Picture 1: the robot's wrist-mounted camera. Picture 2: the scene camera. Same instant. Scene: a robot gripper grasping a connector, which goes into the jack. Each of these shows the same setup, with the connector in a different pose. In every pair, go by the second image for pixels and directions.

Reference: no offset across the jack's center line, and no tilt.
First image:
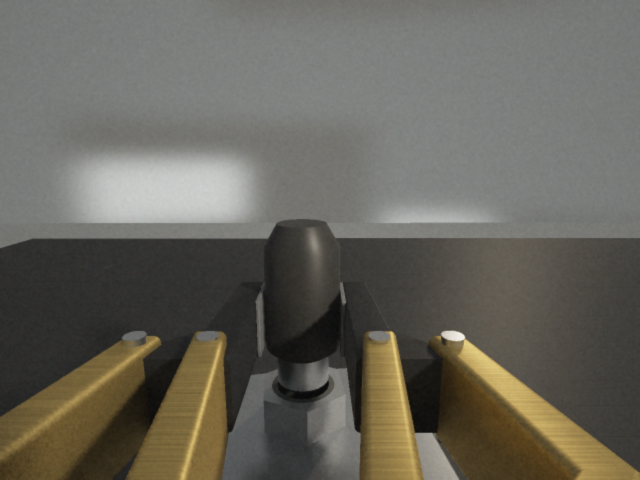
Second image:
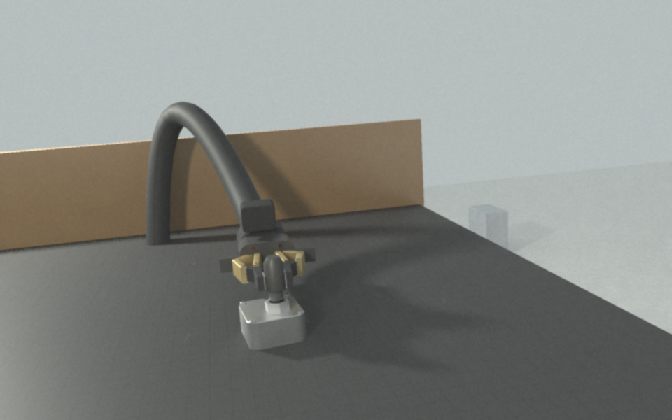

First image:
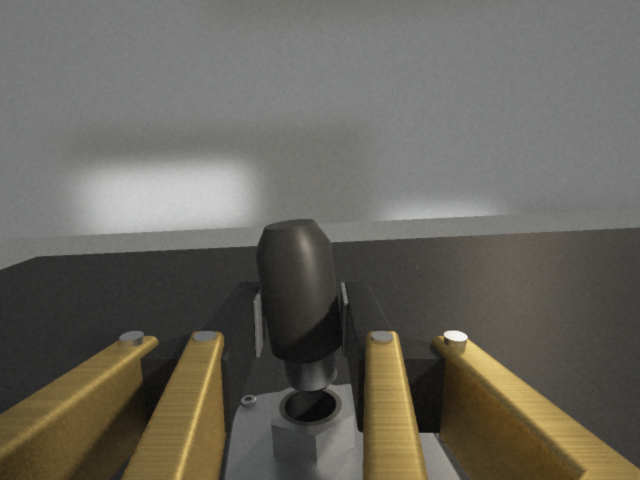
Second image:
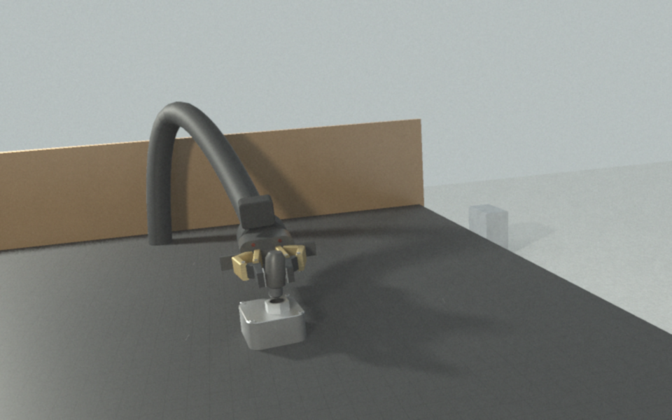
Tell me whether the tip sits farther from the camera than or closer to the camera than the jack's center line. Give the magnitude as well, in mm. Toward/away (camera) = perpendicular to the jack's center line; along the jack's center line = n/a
2.5 mm closer

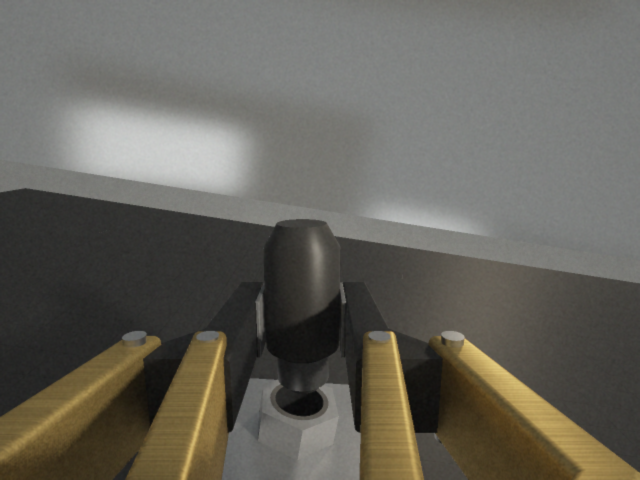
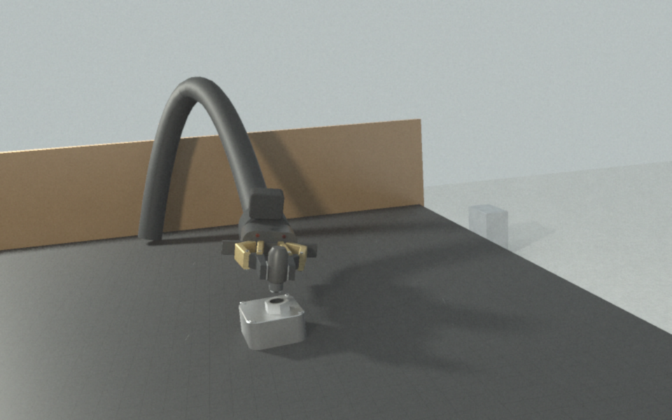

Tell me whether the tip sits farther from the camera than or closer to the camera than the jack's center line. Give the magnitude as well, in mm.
5.1 mm farther
